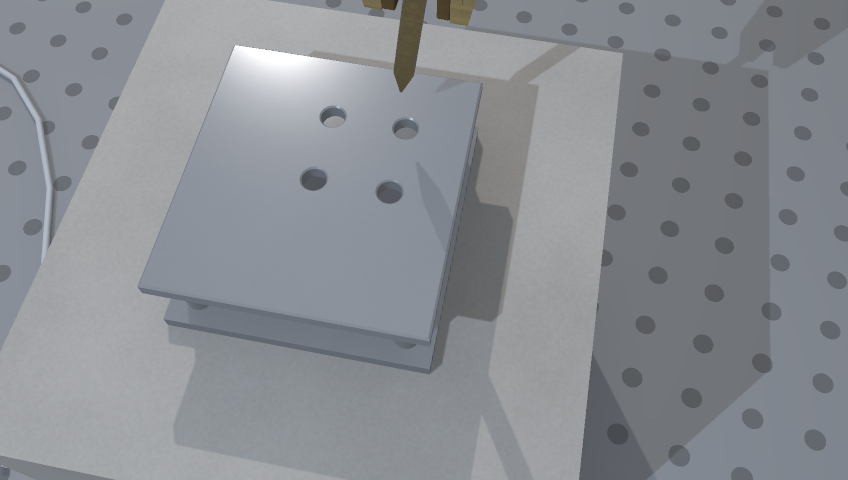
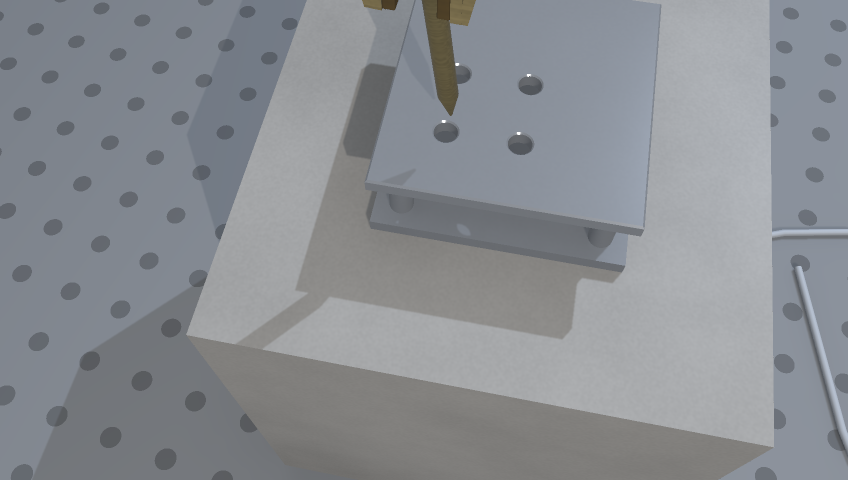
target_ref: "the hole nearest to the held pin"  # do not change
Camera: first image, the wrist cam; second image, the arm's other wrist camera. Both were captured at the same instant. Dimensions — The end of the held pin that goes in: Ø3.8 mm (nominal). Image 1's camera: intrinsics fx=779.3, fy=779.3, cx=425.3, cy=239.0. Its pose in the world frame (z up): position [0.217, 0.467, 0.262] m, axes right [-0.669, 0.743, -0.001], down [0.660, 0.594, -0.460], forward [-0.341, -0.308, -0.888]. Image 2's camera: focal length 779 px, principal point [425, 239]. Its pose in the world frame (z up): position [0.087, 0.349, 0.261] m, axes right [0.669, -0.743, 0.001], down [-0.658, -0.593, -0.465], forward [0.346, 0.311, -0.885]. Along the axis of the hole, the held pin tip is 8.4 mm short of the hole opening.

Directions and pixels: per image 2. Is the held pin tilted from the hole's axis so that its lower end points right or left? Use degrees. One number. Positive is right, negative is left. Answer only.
6.9
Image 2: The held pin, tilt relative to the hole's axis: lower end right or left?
right
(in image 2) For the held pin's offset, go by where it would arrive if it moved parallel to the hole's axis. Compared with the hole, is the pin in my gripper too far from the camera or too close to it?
It's too close to the camera.
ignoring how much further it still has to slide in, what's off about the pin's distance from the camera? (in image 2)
it's too close
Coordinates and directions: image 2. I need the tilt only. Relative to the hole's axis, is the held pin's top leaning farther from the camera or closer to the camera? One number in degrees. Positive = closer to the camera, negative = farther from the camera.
-1.4
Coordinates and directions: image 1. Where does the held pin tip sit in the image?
[401, 91]
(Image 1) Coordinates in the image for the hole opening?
[405, 128]
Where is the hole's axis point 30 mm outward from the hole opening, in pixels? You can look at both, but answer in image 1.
[401, 17]
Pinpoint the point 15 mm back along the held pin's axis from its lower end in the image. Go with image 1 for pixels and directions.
[409, 37]
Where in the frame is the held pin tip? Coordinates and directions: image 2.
[450, 114]
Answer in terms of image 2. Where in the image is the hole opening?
[445, 131]
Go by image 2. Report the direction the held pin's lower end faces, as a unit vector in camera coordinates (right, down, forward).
[0.12, 0.49, 0.86]
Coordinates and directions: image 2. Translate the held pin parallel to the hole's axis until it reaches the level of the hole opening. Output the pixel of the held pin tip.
[449, 141]
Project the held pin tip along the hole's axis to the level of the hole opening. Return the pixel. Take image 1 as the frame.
[402, 118]
